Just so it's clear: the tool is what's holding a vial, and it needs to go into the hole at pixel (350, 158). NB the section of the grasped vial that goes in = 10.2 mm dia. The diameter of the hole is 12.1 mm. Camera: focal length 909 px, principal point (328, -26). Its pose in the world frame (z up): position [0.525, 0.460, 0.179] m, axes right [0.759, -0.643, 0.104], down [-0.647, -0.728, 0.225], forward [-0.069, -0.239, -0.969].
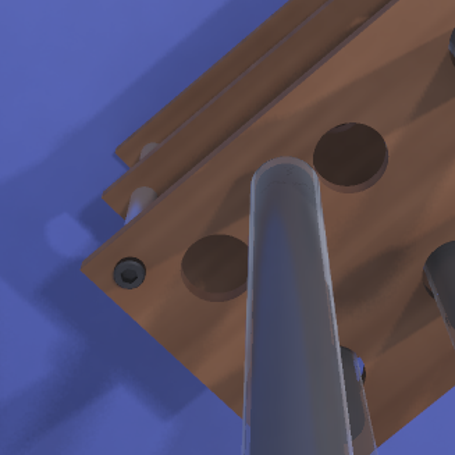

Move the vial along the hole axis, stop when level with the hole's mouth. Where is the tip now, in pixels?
(281, 162)
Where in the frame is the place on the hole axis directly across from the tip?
(357, 181)
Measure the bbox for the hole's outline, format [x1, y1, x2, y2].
[313, 122, 388, 193]
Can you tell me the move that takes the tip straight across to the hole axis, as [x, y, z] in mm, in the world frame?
[8.4, -7.0, 0.0]
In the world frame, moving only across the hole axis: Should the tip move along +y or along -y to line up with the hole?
-y
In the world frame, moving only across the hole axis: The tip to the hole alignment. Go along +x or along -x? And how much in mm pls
8.4 mm +x
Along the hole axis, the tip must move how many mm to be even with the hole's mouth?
8.1 mm
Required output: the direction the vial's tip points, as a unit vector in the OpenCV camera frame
[-0.07, -0.24, 0.97]
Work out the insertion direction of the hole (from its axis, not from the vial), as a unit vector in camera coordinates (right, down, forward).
[-0.10, -0.23, 0.97]
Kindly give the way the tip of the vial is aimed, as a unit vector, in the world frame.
[0.04, -0.01, -1.00]
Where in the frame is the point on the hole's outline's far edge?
(357, 192)
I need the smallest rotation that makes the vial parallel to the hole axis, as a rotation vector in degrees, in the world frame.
[1, 2, 0]
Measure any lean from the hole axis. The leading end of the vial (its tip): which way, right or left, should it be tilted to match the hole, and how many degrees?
Left, 2.2°
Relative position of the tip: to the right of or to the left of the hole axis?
Left
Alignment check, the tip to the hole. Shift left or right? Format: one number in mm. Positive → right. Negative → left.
10.7
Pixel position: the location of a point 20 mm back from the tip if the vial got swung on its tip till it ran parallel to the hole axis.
(294, 256)
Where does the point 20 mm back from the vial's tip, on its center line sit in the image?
(288, 258)
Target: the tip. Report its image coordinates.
(284, 185)
